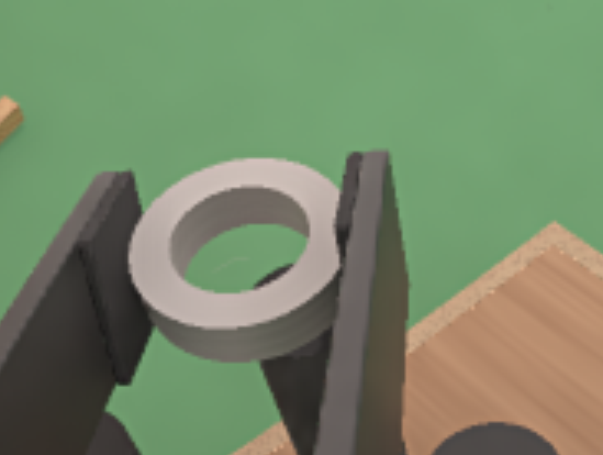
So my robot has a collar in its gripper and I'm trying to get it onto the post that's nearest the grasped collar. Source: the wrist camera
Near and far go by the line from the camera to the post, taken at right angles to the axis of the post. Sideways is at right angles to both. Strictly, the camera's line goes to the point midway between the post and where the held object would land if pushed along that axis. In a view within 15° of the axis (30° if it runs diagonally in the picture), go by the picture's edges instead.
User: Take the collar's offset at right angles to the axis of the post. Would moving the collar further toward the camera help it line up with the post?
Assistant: Yes
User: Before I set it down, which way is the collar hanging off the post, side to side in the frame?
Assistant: Left
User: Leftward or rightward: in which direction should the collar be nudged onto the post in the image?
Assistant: Rightward
